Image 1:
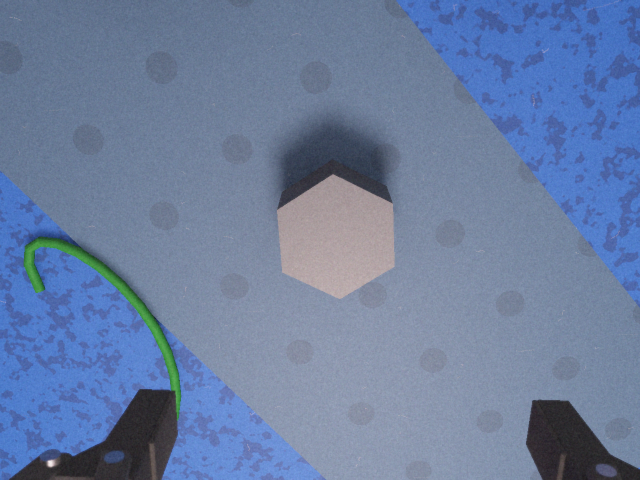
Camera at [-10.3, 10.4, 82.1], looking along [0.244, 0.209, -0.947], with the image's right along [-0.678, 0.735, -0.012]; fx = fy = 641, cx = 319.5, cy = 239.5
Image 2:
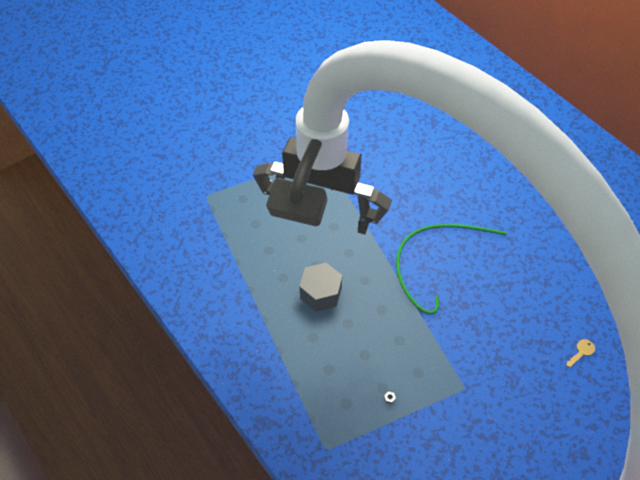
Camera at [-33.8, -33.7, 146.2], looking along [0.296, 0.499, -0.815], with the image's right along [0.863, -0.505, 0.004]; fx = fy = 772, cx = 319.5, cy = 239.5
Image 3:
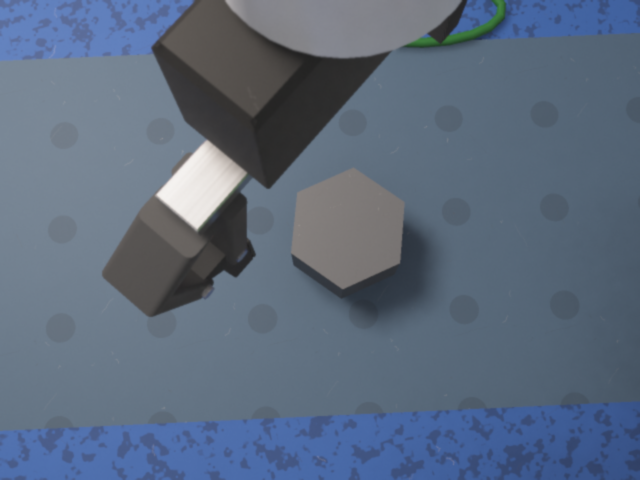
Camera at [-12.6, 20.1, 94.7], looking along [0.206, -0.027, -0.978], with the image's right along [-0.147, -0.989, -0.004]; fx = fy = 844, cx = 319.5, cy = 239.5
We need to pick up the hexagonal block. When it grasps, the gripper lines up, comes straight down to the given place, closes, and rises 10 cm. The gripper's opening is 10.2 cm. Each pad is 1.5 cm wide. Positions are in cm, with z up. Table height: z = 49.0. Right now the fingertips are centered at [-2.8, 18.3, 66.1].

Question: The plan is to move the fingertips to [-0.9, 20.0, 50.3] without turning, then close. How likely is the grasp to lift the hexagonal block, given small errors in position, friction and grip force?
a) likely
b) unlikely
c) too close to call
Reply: b

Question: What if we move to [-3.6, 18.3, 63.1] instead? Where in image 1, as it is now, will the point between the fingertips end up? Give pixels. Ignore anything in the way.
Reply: [365, 350]

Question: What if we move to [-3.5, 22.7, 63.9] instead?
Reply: [460, 444]
